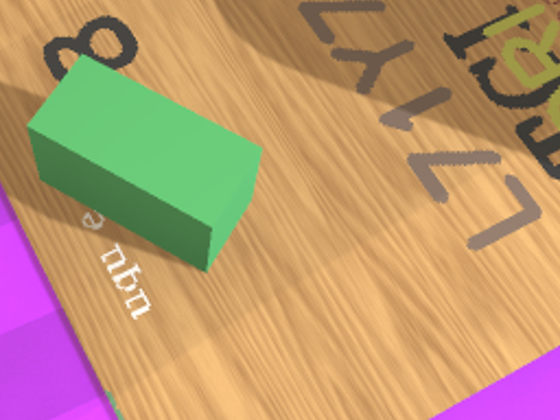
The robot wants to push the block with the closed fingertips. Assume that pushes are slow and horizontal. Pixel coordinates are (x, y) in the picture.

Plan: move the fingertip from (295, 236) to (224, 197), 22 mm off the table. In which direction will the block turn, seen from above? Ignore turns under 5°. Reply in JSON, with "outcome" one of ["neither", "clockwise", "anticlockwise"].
{"outcome": "neither"}

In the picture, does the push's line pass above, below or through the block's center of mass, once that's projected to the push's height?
Through it

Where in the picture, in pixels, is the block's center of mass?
(144, 164)

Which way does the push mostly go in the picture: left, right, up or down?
left
